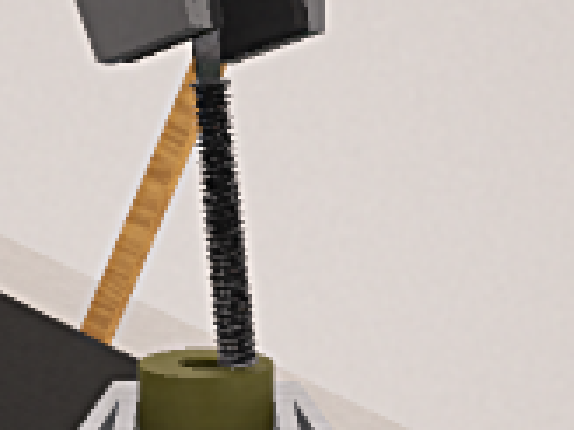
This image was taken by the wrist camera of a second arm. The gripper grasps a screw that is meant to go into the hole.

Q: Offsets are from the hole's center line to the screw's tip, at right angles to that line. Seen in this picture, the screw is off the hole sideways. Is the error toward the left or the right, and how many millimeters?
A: Toward the right, 4 mm
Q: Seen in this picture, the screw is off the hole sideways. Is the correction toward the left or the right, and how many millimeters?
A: Toward the left, 4 mm
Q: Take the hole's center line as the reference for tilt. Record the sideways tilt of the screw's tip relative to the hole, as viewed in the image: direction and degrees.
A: Right, 6°
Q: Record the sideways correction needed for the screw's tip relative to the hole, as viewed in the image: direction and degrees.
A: Left, 6°
